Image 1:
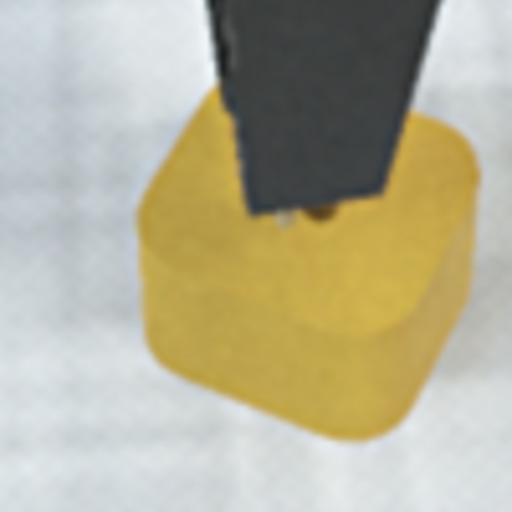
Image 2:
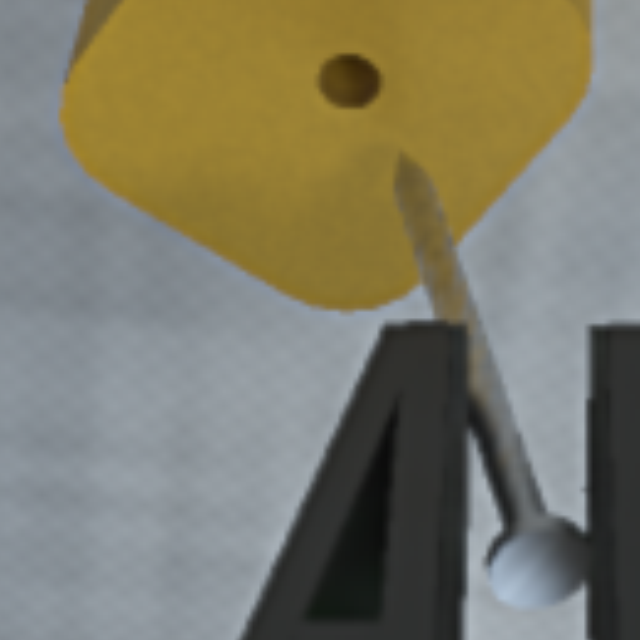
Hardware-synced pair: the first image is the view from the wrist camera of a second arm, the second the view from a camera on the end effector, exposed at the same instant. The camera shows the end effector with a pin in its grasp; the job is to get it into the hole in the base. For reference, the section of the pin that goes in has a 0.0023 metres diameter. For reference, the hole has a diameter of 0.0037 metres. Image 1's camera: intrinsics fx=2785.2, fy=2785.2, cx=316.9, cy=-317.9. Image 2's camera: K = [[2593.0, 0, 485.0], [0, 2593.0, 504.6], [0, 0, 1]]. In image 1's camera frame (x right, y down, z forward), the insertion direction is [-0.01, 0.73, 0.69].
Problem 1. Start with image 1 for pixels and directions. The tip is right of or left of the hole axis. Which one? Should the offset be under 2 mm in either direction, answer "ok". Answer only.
left
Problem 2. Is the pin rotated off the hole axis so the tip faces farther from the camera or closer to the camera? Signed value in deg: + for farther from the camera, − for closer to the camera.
12.5
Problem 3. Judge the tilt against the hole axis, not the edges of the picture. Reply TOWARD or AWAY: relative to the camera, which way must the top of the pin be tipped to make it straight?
AWAY
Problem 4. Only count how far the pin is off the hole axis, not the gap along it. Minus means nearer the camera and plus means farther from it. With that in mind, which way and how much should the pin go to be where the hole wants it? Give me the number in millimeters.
+3.7 mm
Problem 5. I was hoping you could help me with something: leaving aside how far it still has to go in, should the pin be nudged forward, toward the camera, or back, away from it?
back
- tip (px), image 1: (284, 229)
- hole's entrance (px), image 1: (320, 204)
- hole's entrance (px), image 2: (349, 81)
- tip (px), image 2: (401, 152)
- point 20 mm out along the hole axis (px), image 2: (327, 285)
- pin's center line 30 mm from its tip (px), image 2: (510, 474)
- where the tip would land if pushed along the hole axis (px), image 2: (402, 139)
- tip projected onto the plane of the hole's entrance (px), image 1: (284, 239)
